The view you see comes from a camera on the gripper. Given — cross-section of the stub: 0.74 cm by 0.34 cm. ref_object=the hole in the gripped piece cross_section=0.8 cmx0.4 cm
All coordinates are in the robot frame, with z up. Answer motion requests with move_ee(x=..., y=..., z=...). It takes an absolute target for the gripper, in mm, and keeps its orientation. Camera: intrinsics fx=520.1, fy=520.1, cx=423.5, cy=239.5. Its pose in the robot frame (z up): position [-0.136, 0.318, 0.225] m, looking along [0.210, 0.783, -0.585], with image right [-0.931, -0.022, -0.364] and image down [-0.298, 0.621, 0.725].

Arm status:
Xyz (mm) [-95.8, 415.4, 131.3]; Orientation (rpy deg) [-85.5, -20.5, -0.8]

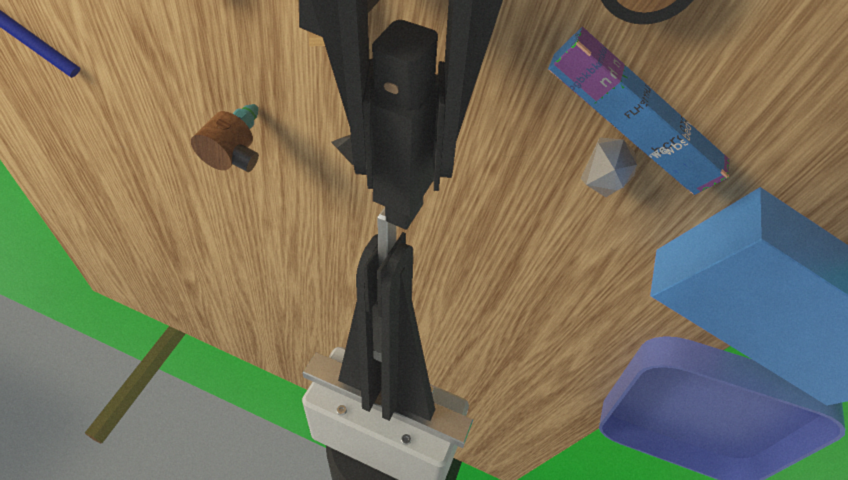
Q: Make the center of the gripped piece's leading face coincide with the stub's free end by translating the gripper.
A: move_ee(x=-90.1, y=416.4, z=131.4)

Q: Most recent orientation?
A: [-85.5, -20.5, -0.8]
